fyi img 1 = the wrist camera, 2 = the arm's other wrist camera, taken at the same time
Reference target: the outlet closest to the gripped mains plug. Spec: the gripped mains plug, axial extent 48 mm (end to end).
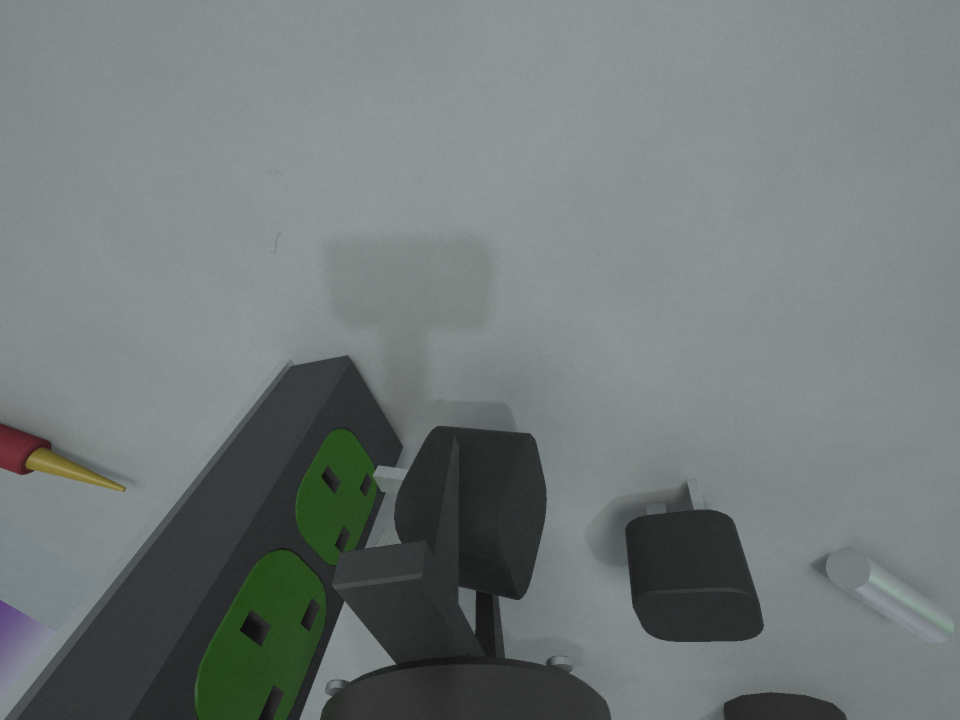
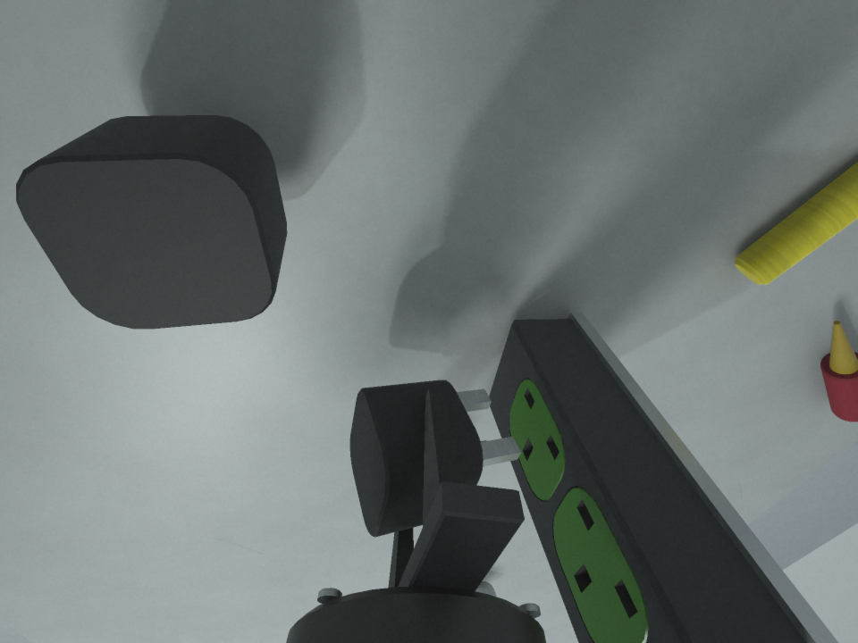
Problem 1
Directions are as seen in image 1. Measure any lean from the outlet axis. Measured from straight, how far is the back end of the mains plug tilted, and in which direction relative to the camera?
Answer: 2°, toward the camera

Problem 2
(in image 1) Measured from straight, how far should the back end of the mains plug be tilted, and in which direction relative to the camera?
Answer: 2°, away from the camera

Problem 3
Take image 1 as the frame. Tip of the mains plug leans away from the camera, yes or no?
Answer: Yes

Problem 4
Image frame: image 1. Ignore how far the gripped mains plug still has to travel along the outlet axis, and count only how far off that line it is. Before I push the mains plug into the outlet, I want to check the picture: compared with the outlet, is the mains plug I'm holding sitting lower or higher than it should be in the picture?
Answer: lower

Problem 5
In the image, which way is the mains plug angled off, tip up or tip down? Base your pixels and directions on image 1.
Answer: Tip up

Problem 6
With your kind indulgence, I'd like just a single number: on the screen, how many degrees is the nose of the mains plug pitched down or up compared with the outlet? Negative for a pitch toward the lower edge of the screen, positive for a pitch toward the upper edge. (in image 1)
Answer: +11°

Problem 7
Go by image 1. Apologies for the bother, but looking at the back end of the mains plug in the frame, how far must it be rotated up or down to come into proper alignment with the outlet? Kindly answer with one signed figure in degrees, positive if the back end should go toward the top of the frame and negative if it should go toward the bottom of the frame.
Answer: +11°

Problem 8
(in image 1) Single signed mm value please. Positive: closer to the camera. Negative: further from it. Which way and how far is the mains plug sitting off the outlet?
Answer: -1.1

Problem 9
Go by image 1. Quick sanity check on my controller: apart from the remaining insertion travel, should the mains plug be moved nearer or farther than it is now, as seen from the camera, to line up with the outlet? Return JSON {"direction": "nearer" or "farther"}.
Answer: {"direction": "nearer"}

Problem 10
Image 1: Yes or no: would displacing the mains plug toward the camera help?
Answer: Yes
